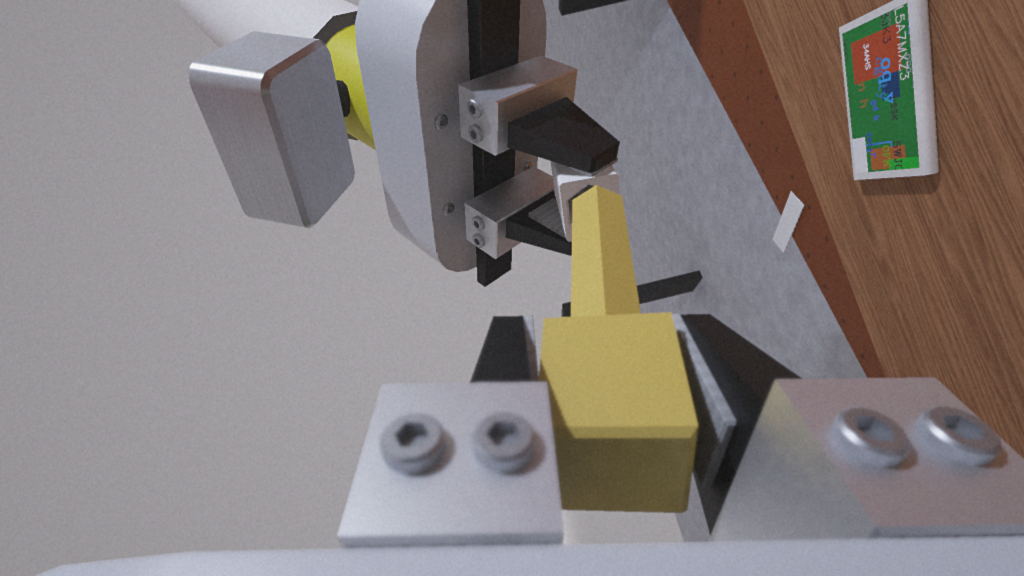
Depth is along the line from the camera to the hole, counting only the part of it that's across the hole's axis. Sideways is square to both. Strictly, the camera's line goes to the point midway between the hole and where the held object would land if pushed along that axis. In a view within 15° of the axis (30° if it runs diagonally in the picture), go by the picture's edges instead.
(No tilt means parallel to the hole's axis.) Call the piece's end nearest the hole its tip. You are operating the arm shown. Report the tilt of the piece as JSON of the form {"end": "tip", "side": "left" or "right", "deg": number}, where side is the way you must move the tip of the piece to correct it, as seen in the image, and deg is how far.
{"end": "tip", "side": "left", "deg": 9}
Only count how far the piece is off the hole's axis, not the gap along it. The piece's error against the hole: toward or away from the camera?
Toward
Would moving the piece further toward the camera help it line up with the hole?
No
